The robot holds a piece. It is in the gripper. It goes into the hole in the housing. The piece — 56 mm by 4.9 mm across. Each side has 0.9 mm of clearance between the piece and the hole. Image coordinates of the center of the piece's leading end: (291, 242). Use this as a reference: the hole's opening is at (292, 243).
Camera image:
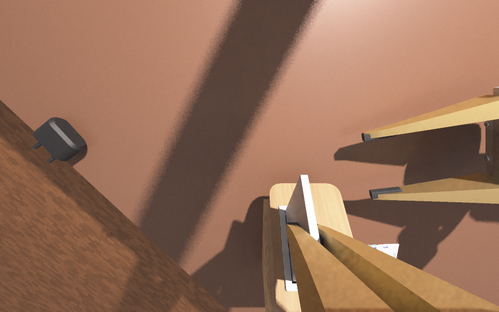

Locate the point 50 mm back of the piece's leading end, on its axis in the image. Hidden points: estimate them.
(304, 225)

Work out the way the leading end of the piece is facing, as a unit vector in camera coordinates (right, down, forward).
[0.00, 0.57, 0.82]

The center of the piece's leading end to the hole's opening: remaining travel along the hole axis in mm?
Can't tell exactly from this far: roughly 0 to 13 mm. A closer look would settle it.

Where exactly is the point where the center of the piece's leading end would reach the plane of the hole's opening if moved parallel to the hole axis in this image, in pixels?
(291, 243)

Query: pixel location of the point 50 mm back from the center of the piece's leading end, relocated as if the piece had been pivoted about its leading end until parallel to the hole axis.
(305, 225)

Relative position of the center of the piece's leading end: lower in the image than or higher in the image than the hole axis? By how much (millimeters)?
higher, 0.4 mm

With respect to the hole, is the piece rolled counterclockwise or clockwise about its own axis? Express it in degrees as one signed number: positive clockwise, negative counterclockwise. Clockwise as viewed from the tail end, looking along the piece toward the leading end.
0
